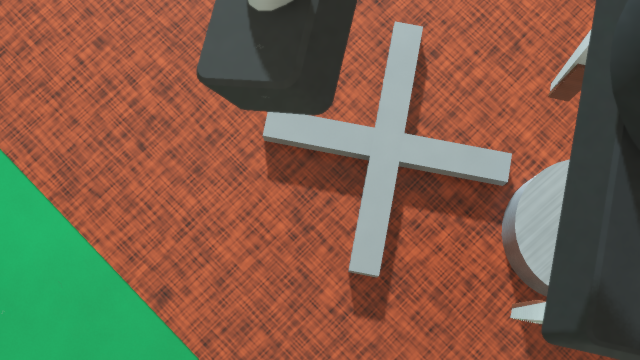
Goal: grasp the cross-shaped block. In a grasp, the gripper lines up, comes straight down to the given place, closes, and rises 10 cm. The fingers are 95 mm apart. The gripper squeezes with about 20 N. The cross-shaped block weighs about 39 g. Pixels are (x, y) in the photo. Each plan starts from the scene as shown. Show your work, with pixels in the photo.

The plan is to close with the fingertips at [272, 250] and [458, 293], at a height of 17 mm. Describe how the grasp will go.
Way in: clear.
Between the pads: nothing. They close 6 mm short of it.
Answer: The fingers miss it, and close on air.

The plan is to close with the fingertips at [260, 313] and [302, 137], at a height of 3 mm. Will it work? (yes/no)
Way in: a finger hits the cross-shaped block at [294, 129].
Answer: no

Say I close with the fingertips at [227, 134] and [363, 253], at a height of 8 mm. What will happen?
Way in: a finger hits the cross-shaped block at [371, 248].
Answer: A finger hits the cross-shaped block on the way in.

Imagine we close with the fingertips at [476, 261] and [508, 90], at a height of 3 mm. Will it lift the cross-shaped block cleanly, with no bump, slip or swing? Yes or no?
Way in: clear.
The fingers overlap it by 8 mm from their tips.
Width at the pads: 15 mm
Once gripped, the pads press on it head-on.
Weight: about 39 g
Center of mass: [386, 147], 58 mm horizontally from the middle of where it's gripped
The pads can hold that.
Answer: Yes

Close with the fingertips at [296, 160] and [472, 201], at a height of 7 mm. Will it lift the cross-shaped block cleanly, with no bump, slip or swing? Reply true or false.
Way in: clear.
The fingers overlap it by 4 mm from their tips.
Width at the pads: 15 mm
Once gripped, the pads press on it head-on.
Weight: about 39 g
Center of mass: [386, 147], 18 mm horizontally from the middle of where it's gripped
The pads can hold that.
Answer: true
